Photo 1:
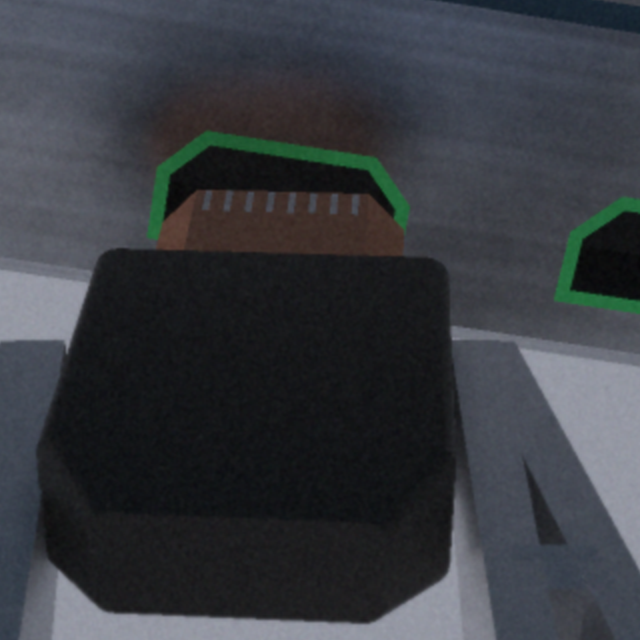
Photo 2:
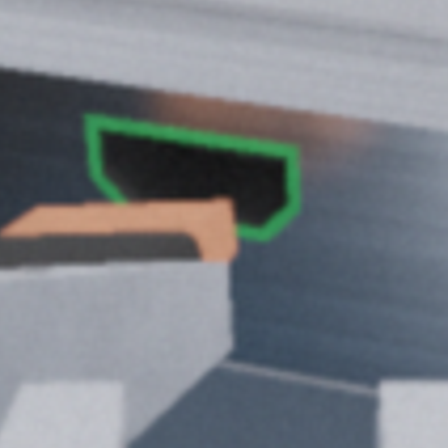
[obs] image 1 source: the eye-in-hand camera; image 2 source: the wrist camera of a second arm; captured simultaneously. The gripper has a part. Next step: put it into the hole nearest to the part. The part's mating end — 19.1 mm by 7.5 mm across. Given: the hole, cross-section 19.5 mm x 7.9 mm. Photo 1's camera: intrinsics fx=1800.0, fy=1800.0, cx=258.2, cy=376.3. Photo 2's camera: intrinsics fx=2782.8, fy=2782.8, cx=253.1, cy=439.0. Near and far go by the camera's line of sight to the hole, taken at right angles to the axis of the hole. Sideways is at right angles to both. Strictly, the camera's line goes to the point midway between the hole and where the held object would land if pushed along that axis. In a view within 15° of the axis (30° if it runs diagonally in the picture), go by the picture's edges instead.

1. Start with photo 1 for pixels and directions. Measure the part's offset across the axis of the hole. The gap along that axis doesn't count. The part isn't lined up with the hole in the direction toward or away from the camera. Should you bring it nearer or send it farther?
Farther

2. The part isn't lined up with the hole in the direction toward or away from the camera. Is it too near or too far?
Too near

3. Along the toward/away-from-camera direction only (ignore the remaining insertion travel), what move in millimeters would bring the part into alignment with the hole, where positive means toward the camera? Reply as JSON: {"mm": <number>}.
{"mm": -1}

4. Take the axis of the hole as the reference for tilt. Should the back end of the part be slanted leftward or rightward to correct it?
It should be slanted rightward.

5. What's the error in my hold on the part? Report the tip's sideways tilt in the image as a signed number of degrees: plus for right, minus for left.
5°

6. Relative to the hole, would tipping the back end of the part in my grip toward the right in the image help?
Yes

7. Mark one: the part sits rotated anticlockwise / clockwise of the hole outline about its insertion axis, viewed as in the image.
anticlockwise

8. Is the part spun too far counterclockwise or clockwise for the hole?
Counterclockwise

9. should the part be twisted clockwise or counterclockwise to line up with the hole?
clockwise

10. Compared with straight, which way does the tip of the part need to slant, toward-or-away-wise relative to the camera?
Away from the camera

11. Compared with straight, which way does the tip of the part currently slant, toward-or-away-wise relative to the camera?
Toward the camera
